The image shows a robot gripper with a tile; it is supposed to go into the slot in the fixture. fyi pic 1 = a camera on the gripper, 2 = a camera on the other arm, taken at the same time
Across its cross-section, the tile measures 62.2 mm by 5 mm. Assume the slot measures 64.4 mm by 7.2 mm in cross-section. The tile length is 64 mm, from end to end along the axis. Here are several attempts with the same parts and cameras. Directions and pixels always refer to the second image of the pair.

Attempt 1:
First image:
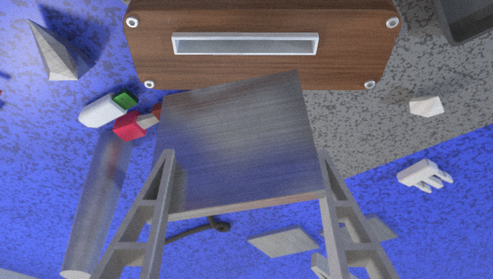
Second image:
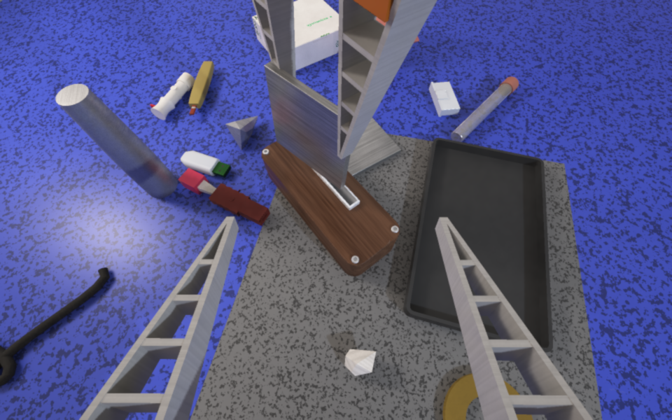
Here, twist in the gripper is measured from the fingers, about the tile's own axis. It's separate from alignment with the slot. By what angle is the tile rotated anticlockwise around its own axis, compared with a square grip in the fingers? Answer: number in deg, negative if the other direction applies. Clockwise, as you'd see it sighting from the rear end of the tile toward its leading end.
12
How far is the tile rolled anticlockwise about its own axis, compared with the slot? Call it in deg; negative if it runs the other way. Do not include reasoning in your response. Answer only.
12
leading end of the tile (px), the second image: (309, 162)

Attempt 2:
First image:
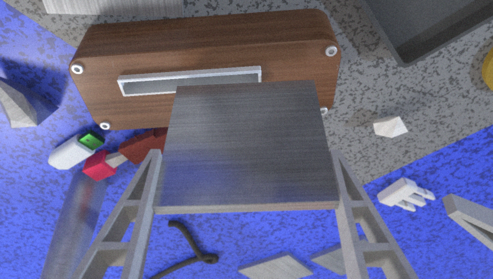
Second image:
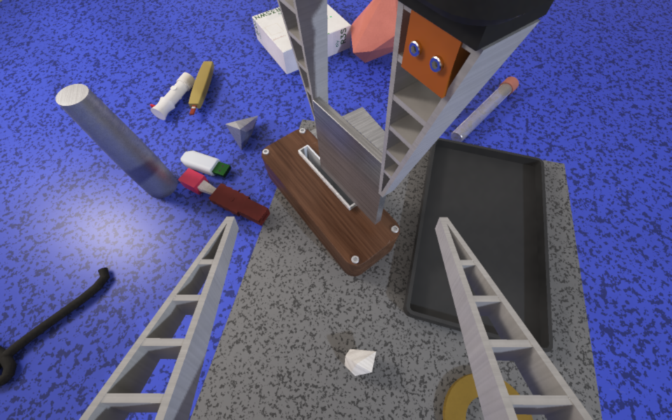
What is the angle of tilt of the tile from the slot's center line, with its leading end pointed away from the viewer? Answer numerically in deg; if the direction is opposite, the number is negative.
-2
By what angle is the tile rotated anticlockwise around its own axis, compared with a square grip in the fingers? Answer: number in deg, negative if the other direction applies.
4
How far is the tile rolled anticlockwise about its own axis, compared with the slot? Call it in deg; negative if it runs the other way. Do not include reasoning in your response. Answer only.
0
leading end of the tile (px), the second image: (349, 192)
